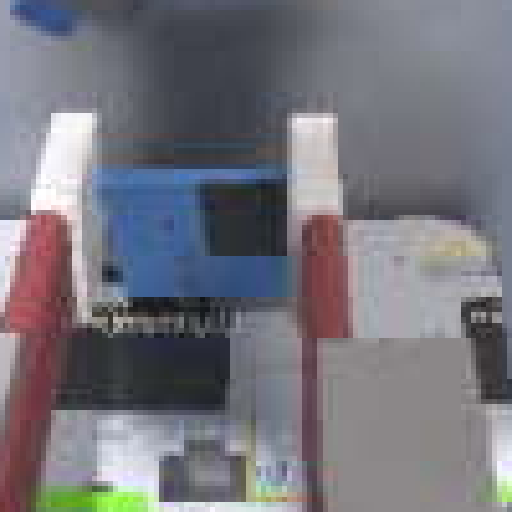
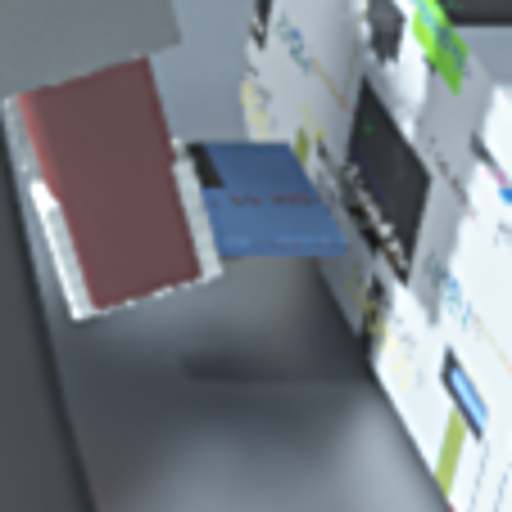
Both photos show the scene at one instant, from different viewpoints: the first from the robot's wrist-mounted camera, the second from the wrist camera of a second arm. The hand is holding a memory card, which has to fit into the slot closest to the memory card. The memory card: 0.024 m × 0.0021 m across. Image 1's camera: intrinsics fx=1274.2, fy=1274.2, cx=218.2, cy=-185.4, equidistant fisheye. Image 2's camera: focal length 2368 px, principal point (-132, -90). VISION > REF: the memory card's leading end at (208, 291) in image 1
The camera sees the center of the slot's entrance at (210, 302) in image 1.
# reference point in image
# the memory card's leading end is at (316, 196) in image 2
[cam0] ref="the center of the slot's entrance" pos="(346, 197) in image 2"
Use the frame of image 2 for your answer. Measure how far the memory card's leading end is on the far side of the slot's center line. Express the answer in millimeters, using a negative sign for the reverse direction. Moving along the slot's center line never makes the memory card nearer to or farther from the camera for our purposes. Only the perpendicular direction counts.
-0.2

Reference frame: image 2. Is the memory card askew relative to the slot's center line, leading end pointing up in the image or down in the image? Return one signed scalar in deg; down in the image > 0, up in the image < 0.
0

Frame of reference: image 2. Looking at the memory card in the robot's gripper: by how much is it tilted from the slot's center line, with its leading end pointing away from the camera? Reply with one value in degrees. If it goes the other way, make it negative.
0
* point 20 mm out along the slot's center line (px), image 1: (200, 236)
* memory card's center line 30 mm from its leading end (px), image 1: (191, 183)
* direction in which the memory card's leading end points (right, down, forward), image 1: [0.07, 0.75, 0.66]
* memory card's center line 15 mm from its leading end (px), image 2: (209, 198)
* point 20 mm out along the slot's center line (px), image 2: (204, 200)
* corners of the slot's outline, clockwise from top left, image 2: (318, 139), (379, 242), (376, 259), (314, 155)
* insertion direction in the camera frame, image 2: [0.98, 0.00, 0.18]
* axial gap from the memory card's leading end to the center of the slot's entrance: 4.3 mm
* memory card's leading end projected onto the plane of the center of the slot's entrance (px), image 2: (346, 195)
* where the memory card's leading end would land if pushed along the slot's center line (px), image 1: (210, 304)

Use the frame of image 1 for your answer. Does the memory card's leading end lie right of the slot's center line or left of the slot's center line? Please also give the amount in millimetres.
0.0 mm
